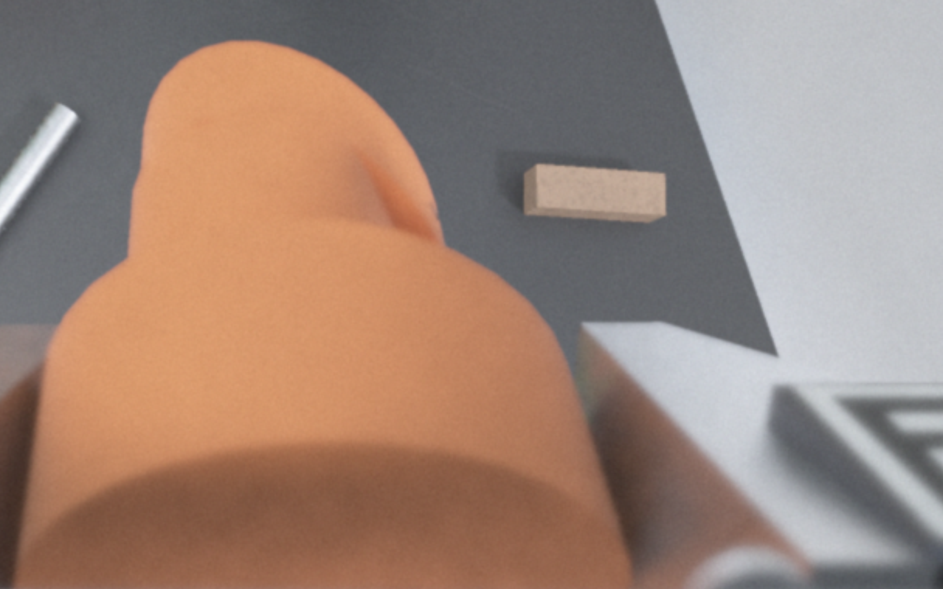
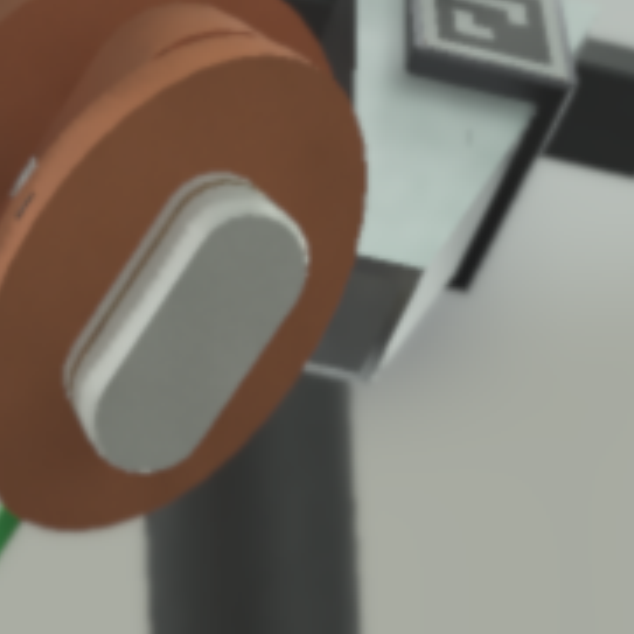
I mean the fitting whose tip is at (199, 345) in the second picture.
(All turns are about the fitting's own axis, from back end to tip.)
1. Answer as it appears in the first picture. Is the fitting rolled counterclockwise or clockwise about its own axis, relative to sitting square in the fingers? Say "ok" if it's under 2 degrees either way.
Counterclockwise
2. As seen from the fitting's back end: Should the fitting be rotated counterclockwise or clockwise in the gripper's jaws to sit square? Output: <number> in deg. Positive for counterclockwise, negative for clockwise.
-19.9
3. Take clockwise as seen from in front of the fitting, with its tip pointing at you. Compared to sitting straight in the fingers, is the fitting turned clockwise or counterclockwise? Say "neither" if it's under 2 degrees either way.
Clockwise
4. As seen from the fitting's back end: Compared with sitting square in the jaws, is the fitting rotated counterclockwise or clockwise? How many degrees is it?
Counterclockwise, 19.9 degrees
